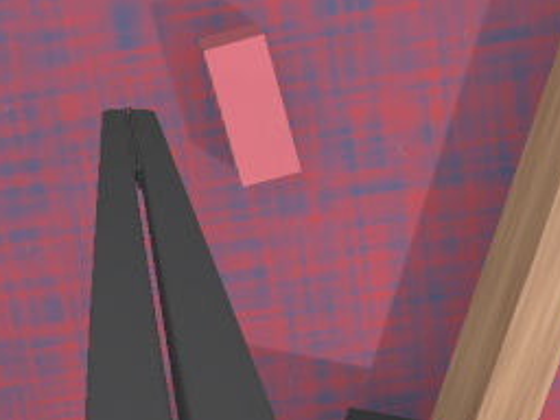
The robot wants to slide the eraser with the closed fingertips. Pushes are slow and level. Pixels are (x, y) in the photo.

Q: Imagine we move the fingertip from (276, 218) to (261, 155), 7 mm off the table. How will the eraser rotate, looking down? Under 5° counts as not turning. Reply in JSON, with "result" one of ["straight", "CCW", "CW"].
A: {"result": "straight"}
